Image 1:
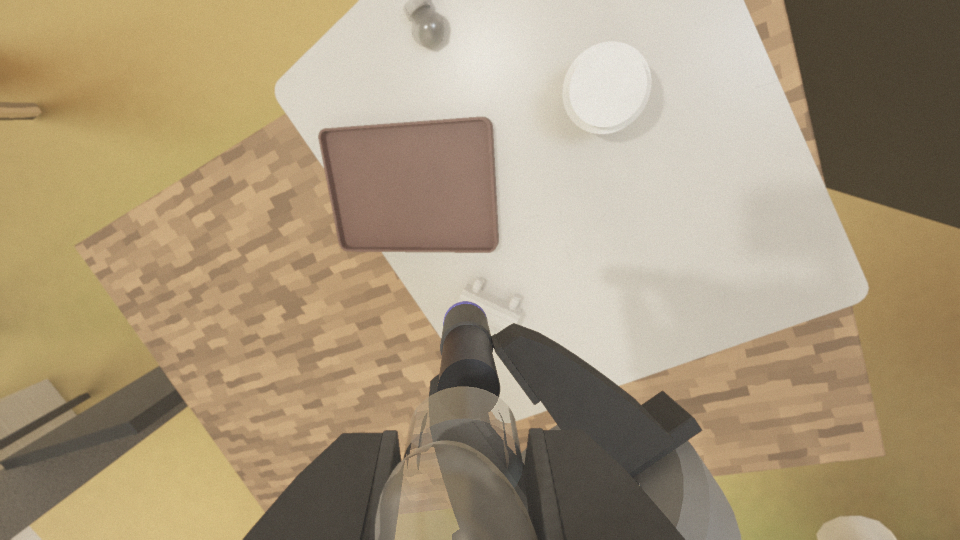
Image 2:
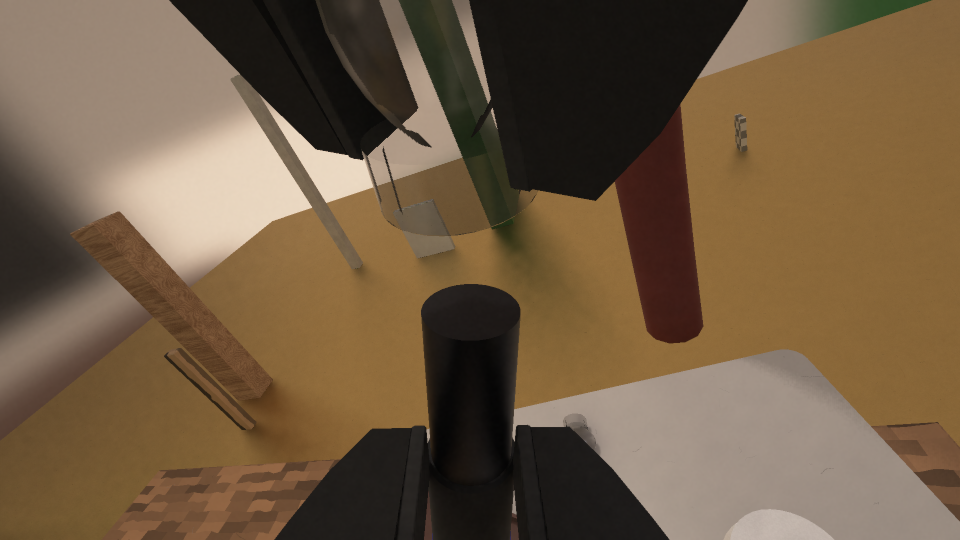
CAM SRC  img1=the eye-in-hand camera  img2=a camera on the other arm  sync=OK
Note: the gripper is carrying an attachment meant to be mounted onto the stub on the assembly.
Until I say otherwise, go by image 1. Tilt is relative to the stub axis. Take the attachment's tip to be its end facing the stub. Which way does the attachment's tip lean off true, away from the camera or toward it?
Toward

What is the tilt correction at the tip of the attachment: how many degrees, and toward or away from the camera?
13° away from the camera

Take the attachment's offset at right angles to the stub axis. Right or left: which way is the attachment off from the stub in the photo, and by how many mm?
Left, 1.5 mm
